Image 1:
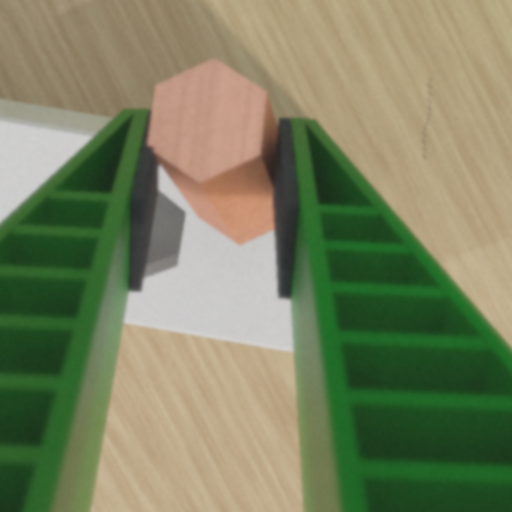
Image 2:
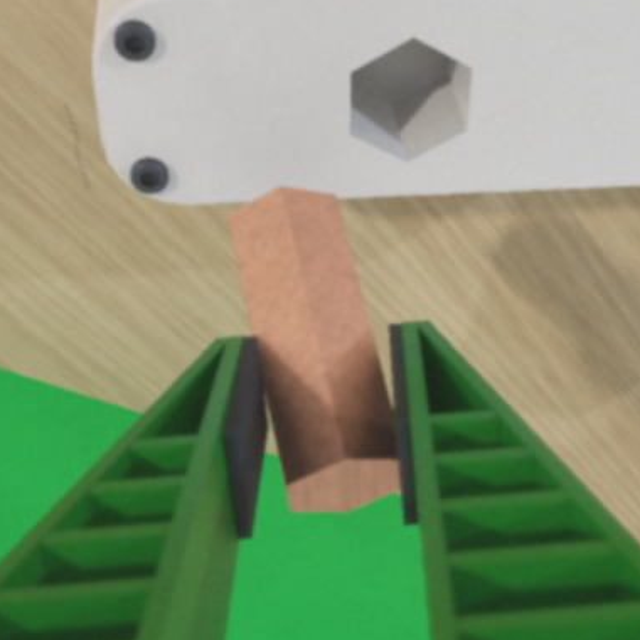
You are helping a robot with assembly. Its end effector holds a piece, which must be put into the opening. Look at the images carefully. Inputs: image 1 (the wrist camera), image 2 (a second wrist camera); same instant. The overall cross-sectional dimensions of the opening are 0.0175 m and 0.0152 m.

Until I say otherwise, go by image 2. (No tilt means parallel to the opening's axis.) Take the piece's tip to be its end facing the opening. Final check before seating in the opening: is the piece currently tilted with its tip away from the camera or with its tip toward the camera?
It is tilted with its tip 21.6° toward the camera.
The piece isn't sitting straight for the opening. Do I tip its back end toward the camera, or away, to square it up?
Toward
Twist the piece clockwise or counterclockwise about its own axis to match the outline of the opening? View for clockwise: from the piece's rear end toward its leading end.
clockwise
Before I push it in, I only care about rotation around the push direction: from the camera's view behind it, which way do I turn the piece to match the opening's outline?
Clockwise
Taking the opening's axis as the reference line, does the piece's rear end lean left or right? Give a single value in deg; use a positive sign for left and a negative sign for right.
-3.5
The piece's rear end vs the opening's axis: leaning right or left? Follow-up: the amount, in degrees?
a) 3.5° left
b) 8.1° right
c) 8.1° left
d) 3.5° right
d
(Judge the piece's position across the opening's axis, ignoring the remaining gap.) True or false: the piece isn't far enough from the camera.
False
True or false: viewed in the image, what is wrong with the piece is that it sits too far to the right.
False
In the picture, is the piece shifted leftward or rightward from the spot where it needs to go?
It's shifted leftward.
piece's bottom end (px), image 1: [245, 195]
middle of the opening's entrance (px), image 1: [134, 231]
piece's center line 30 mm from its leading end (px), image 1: [214, 134]
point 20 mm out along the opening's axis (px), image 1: [111, 254]
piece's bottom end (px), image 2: [284, 222]
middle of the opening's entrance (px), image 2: [410, 102]
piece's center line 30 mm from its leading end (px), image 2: [336, 440]
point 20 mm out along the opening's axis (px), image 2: [435, 189]
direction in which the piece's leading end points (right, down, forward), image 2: [-0.23, -0.86, 0.45]
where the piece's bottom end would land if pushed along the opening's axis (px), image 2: [279, 176]
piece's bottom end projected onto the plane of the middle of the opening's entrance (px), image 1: [249, 186]
